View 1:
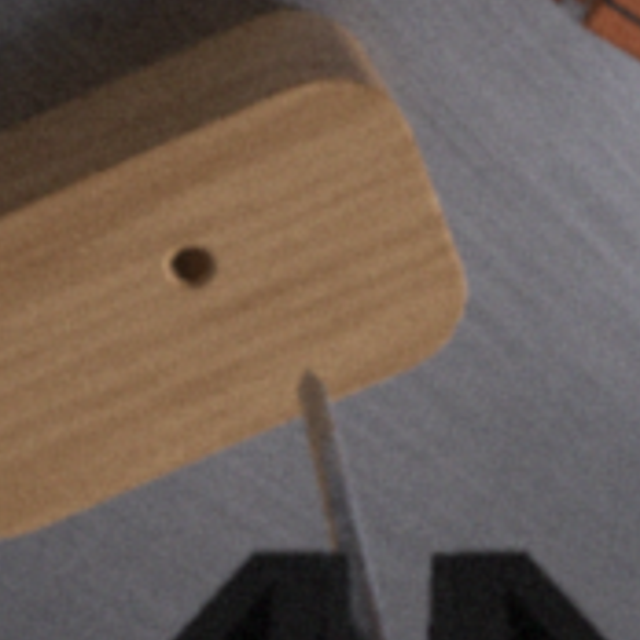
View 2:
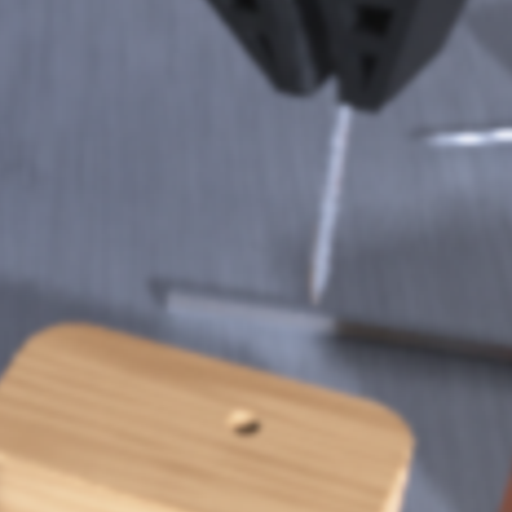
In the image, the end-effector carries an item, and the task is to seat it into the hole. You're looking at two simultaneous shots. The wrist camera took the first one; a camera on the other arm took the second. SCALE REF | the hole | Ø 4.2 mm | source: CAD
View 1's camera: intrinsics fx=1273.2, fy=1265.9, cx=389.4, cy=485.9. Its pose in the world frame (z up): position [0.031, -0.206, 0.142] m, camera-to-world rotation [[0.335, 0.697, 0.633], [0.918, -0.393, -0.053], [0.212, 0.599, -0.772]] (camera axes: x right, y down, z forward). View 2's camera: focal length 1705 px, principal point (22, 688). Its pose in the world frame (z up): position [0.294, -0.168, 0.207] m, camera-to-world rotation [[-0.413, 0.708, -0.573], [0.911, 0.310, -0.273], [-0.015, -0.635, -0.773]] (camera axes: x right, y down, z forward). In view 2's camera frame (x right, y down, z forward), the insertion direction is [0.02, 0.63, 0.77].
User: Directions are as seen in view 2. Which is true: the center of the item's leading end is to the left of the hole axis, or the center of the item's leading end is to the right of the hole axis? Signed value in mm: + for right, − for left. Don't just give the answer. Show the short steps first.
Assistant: Leading end at (314, 303), hole at (244, 423)
Gap along the axis ≈ 26.5 mm
Pushed straight in, it lands at (294, 438)
Its miss has a component of 51.7 px right
Scale that way ≈ 6.3 px/mm
Offset = 51.7 / 6.3 = 8.2 mm
=> 8.2

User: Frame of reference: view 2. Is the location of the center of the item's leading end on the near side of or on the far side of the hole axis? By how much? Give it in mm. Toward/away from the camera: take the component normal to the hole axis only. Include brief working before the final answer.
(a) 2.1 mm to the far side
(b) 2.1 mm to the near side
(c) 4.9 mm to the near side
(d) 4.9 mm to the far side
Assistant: View 2: leading end at (314, 303), hole at (244, 423)
View 1: leading end at (307, 370), hole at (190, 267)
Let g be the gap along the axis, d the offset away from view 2's camera, and s the offset to the right in view 2
s ≈ 8.2 mm
In view 2 it looks 18.3 mm out along the axis: 0.75 g + 0.66 d - 0.01 s = 18.3
In view 1 it looks 10.4 mm out along the axis: 0.47 g - 0.77 d - 0.44 s = 10.4
Solving: g = 26.4 mm, d = -2.1 mm
=> b

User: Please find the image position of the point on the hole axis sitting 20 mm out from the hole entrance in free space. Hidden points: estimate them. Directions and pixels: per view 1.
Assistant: (210, 368)

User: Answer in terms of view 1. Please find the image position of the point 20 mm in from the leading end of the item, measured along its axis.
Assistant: (336, 496)

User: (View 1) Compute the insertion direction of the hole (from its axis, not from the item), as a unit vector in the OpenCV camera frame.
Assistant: [-0.21, -0.60, 0.77]

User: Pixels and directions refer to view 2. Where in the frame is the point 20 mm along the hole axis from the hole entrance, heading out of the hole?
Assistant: (255, 323)

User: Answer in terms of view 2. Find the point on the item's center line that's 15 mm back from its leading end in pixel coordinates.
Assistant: (327, 212)

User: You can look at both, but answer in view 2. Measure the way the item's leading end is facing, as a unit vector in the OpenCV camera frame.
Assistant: [0.00, 0.70, 0.72]

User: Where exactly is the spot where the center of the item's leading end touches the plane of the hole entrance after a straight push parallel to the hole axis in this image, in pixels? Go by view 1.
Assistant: (265, 235)

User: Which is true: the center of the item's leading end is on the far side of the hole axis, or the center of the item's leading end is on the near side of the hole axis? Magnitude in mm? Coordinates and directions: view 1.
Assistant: 1.6 mm to the near side

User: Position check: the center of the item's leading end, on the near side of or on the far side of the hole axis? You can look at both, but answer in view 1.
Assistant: Near side
